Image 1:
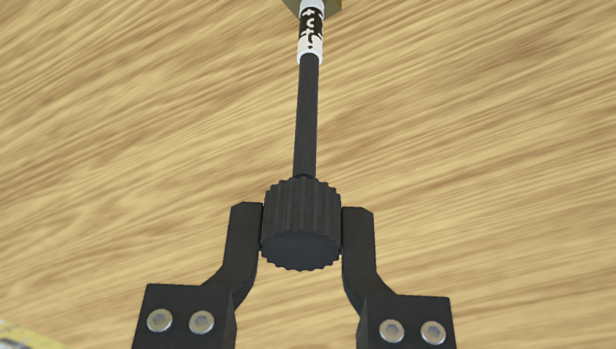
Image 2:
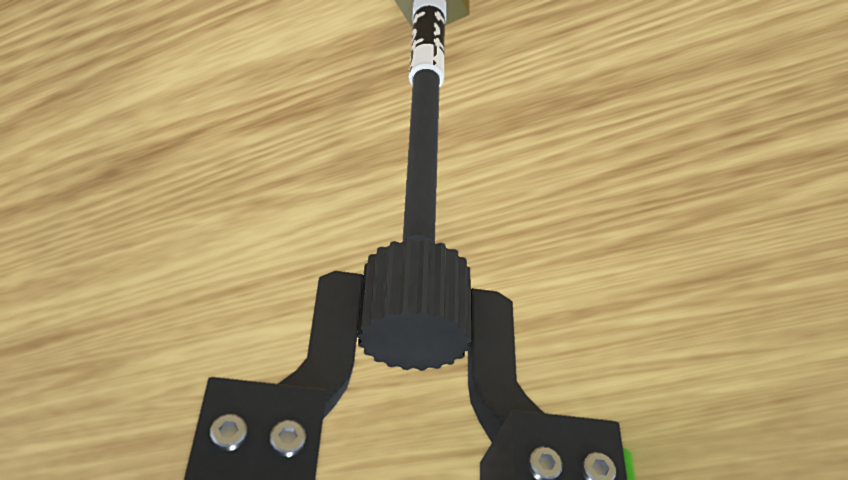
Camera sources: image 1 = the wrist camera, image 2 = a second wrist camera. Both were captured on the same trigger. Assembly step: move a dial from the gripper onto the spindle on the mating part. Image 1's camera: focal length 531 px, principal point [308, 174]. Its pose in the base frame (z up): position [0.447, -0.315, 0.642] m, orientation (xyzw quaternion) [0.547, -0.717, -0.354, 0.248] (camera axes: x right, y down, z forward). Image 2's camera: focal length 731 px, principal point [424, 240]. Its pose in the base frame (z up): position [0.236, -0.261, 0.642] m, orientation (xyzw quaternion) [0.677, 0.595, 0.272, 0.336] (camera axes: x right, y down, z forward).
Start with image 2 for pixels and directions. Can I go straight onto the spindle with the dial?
Yes. It's lined up and straight, so slide it straight on.
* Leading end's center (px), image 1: [302, 200]
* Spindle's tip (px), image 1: [303, 180]
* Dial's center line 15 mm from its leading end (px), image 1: [300, 251]
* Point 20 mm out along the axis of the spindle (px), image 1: [300, 246]
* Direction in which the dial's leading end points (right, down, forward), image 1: [0.03, -0.78, 0.62]
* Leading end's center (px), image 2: [417, 271]
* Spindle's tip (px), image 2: [418, 245]
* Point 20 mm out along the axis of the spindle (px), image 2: [414, 336]
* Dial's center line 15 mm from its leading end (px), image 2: [414, 342]
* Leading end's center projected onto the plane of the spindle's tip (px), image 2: [418, 245]
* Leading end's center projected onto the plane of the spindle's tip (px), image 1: [303, 181]
